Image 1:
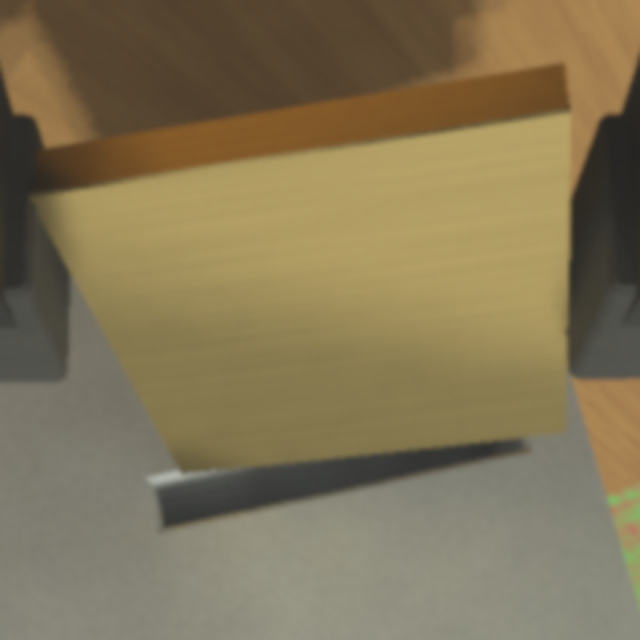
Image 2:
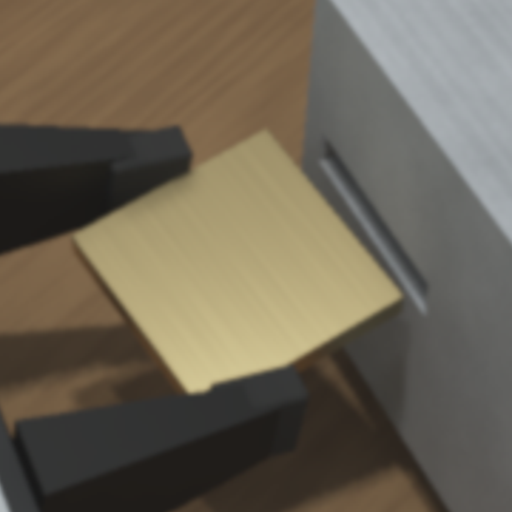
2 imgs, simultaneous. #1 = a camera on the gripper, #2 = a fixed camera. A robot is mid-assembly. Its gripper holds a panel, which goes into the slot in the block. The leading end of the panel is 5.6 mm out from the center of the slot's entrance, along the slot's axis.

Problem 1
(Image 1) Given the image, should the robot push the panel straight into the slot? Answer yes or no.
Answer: No. Tilt the panel's rear end 13° right and 9° to the near side, pivoting on its leading end. Twist it 12° counterclockwise, as seen from its rear end. Move the panel 2.6 mm left and 1.2 mm to the near side. Then slide it straight in.

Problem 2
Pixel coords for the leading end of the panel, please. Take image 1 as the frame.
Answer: (367, 435)

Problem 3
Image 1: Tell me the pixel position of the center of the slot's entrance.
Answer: (340, 464)

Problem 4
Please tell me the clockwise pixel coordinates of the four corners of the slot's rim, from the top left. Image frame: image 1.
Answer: (152, 482), (513, 404), (525, 447), (162, 526)

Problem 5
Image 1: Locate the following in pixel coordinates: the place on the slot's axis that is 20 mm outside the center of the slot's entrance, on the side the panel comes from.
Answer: (347, 379)

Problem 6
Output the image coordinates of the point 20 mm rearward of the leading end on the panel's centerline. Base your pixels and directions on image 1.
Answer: (334, 307)

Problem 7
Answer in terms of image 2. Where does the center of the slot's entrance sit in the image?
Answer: (371, 220)

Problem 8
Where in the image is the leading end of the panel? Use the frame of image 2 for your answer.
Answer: (334, 218)

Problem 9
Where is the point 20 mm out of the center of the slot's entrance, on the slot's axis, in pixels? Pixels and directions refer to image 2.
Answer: (262, 245)

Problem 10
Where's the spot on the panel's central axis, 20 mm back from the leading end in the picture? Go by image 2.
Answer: (234, 274)

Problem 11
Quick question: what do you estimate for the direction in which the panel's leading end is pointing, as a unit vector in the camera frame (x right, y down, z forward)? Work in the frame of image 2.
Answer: [0.84, -0.45, 0.31]

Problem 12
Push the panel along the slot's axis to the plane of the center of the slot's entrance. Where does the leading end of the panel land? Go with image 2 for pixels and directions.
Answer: (364, 211)

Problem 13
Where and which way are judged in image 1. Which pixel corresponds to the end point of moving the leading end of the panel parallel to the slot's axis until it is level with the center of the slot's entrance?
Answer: (364, 457)
